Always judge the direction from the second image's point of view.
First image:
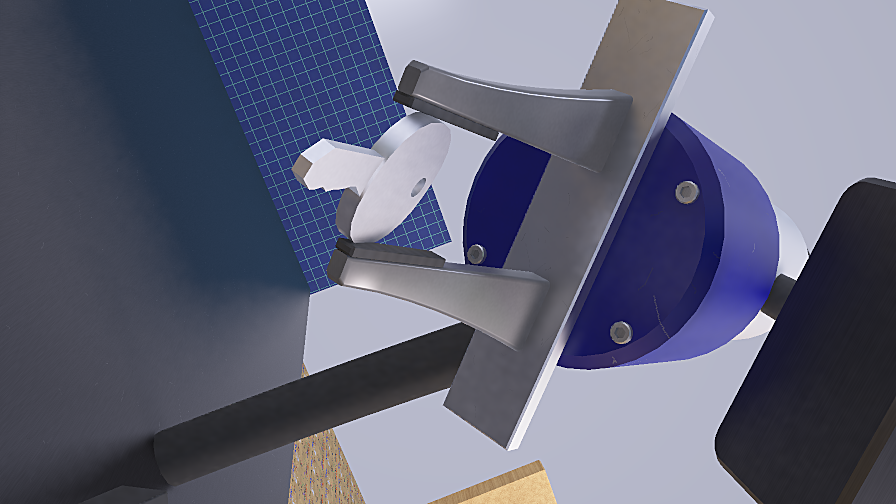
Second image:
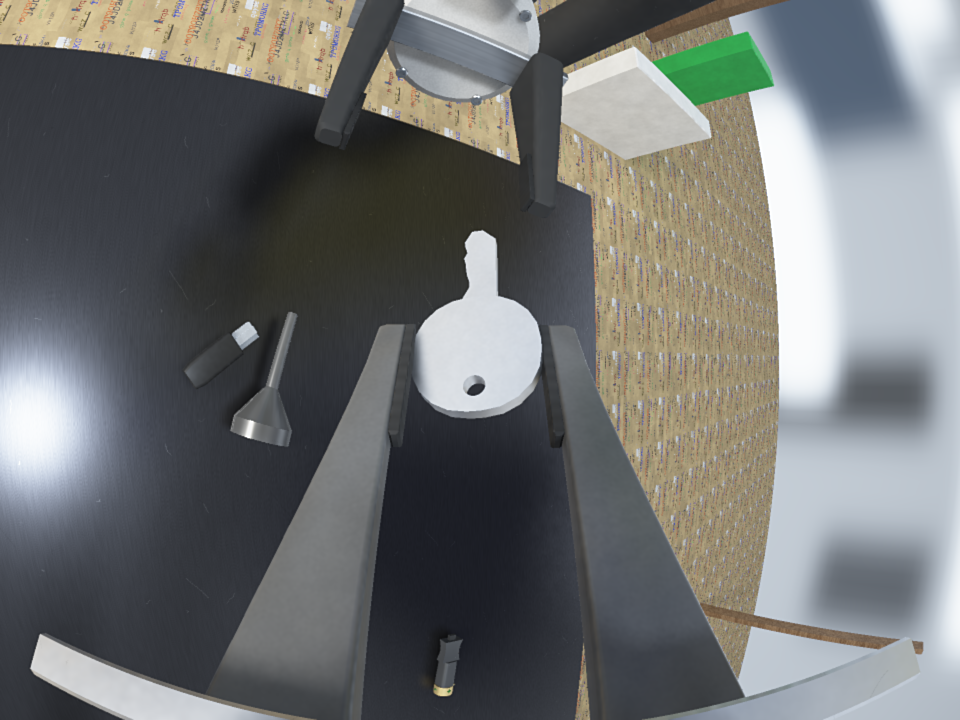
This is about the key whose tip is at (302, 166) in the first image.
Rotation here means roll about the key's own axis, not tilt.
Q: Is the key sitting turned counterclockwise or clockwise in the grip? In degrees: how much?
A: counterclockwise, 12°
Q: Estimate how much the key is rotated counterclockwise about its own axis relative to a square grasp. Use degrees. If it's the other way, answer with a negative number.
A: 12
